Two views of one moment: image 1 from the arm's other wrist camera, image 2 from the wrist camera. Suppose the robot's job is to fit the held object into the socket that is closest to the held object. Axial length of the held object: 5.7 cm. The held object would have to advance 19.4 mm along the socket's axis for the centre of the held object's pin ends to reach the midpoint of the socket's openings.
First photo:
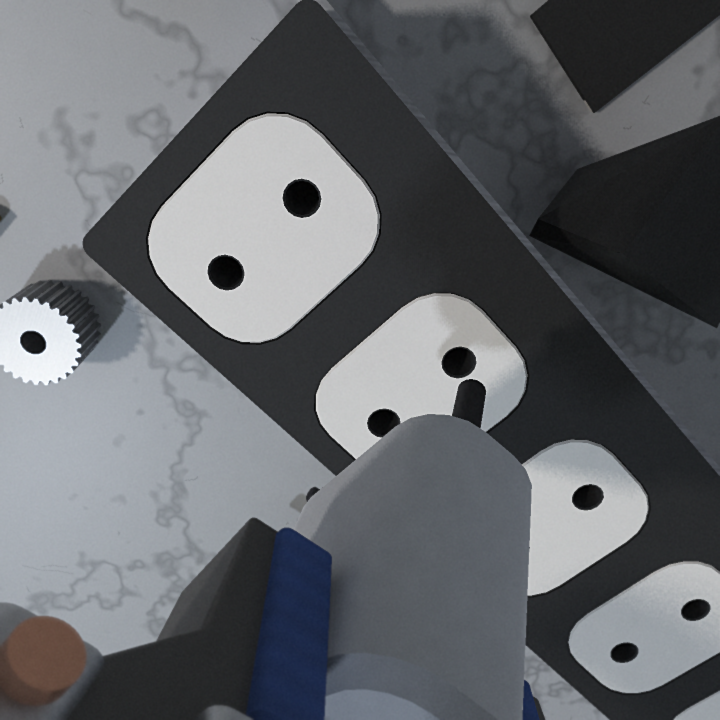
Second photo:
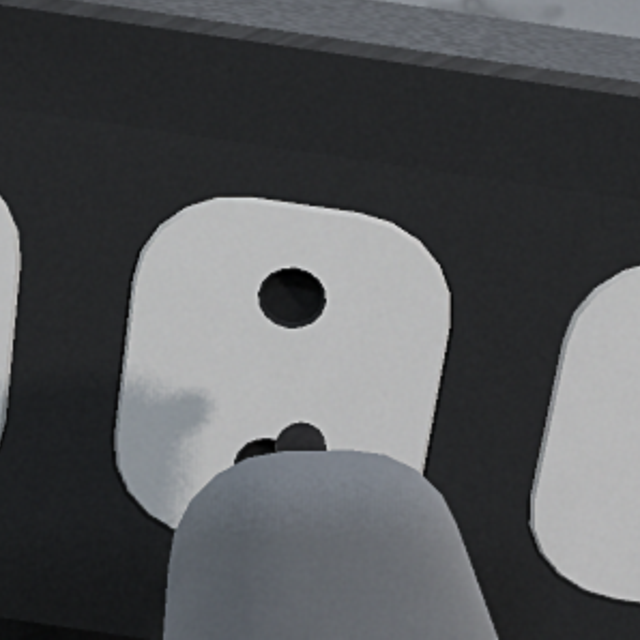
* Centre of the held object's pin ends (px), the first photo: (431, 422)
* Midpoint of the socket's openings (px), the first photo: (420, 393)
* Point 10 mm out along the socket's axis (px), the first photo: (425, 418)
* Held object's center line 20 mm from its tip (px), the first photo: (409, 506)
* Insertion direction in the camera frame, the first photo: [0.00, -0.41, 0.91]
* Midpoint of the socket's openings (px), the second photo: (279, 384)
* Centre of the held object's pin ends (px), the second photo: (299, 557)
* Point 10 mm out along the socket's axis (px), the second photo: (271, 450)
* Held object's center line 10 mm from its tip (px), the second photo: (306, 619)
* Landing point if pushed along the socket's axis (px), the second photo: (310, 415)
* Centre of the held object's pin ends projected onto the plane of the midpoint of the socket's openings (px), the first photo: (420, 371)
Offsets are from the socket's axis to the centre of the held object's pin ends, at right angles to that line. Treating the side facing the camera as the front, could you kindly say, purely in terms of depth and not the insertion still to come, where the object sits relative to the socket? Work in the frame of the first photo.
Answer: In front of it
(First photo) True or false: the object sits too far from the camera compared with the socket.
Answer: False
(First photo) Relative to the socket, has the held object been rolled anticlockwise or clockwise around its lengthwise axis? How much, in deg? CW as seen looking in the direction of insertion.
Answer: Anticlockwise, 7°
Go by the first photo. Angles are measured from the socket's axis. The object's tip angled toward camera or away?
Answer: toward
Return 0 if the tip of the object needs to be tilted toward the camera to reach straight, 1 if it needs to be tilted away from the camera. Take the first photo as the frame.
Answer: 1
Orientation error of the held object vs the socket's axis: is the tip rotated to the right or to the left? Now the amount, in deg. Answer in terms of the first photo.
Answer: Right, 16°
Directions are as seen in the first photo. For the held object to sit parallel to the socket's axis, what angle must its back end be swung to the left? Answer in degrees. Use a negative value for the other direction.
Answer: -16
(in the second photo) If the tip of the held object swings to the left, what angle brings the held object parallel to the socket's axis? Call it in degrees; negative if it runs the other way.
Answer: -5
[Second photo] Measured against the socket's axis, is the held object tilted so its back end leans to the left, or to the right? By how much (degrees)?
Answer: Right, 5°
